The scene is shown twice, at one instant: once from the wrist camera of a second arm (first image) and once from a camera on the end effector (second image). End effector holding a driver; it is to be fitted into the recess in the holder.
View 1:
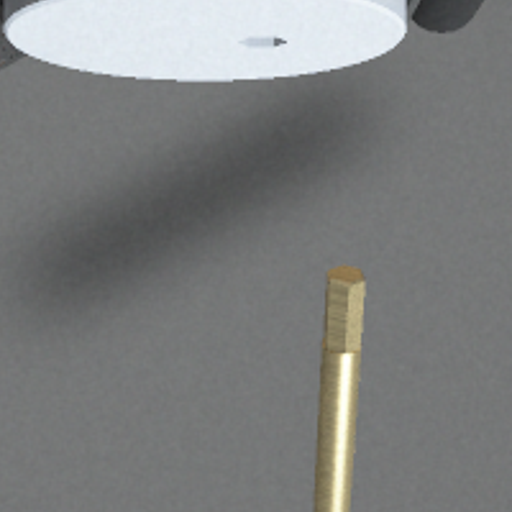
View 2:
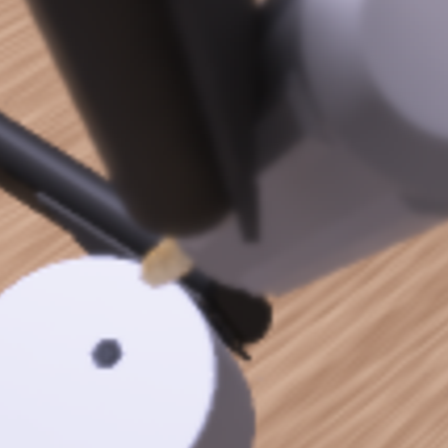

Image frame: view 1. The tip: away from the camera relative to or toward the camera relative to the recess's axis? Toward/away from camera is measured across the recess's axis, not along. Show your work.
View 1: tip at x=346, y=273, recess at x=262, y=42
View 2: tip at x=155, y=272, recess at x=106, y=353
Let g be the gap along the axis, d the offset away from view 1's camera, and s the offset to the right in view 1
s ≈ 9.4 mm
In view 1 it looks 27.4 mm out along the axis: 0.97 g + 0.23 d - 0.01 s = 27.4
In view 2 it looks 4.0 mm out along the axis: 0.5 g - 0.83 d + 0.25 s = 4.0
Solving: g = 25.2 mm, d = 13.2 mm
Answer: away
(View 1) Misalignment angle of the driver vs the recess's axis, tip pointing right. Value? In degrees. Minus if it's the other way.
2
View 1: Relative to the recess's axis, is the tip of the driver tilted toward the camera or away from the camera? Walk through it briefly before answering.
If it were straight, the driver would be seen about 88° from end-on
It's seen about 120° from end-on
Its back end leans 120 - 88 = 32° away from the camera, so its tip points toward the camera
Answer: toward
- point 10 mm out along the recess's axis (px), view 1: x=262, y=132
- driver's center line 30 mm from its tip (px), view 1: x=333, y=469
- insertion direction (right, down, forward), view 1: [0.00, -1.00, 0.07]
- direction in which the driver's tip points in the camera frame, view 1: [-0.01, -0.88, -0.47]
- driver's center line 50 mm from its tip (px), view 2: x=209, y=230
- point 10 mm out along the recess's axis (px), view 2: x=83, y=328
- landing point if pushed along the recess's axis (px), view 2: x=207, y=341
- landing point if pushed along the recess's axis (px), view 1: x=344, y=66
